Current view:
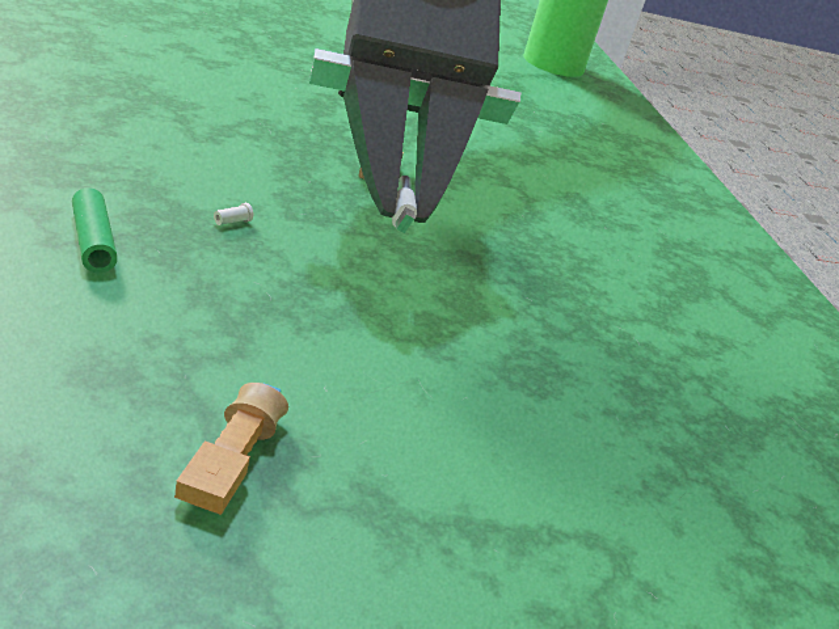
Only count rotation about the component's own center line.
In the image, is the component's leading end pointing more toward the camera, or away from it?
toward

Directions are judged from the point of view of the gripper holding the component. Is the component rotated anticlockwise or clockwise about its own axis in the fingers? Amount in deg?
anticlockwise, 18°

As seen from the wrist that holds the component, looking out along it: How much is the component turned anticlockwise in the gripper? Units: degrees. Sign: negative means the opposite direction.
18

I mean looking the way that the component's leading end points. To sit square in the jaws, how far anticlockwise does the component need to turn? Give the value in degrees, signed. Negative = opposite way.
-18
